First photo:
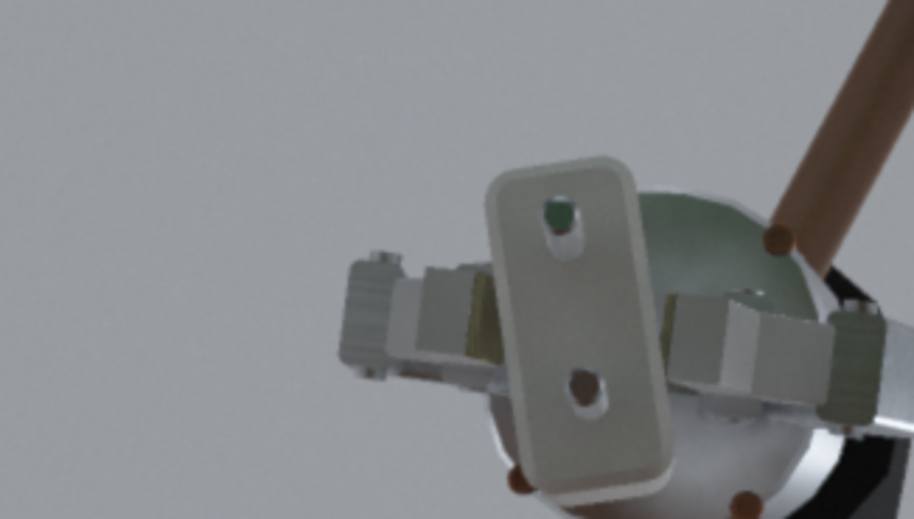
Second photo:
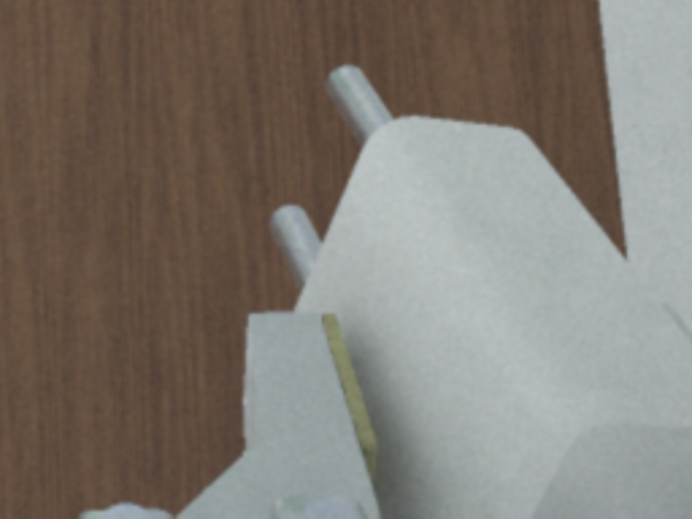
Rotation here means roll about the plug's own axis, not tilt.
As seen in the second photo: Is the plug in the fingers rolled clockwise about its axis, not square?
Yes

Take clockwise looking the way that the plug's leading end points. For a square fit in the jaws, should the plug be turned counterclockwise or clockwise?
Counterclockwise

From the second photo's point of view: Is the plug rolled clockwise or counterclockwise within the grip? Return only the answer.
Clockwise

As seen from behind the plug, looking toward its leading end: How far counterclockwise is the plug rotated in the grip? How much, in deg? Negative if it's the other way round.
-16
